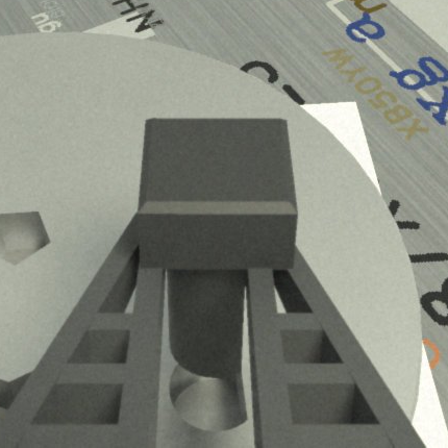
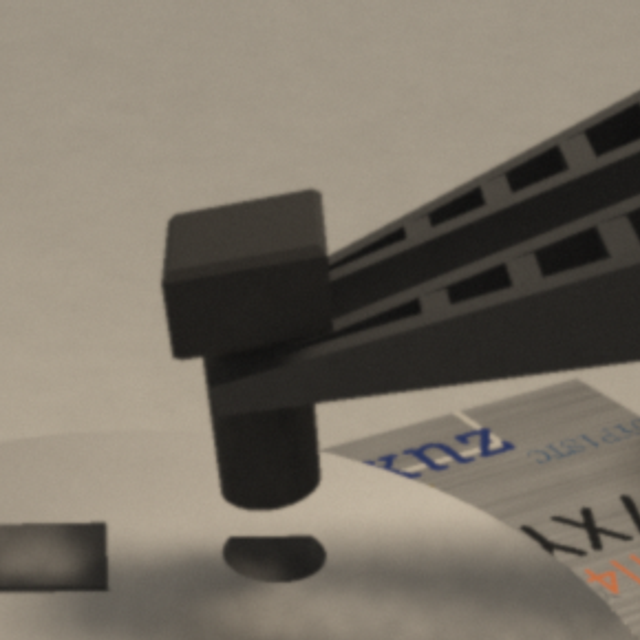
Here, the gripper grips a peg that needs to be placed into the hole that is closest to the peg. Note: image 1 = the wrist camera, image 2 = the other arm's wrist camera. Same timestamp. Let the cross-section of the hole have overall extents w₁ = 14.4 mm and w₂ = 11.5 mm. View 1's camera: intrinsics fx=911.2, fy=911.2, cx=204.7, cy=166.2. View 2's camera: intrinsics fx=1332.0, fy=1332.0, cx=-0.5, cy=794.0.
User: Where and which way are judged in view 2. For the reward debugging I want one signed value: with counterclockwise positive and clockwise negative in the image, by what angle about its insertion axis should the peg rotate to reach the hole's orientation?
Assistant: 5°
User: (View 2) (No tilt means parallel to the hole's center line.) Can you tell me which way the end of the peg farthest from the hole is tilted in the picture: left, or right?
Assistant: Left
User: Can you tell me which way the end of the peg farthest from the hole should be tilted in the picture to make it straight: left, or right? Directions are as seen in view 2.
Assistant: Right
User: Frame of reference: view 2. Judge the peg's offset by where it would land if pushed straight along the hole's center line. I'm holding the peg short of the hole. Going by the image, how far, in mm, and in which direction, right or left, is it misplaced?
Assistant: 2 mm, left
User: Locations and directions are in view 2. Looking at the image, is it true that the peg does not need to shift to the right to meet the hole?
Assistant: No
